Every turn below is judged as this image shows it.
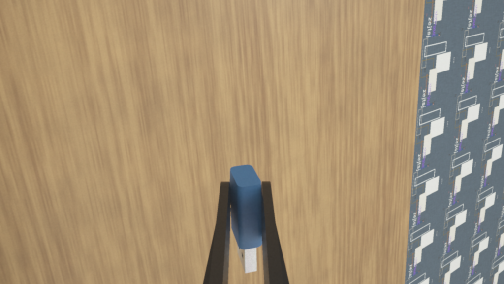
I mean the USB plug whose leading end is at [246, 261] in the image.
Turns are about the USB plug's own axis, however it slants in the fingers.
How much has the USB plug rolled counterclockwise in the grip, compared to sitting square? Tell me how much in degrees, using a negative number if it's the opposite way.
+14
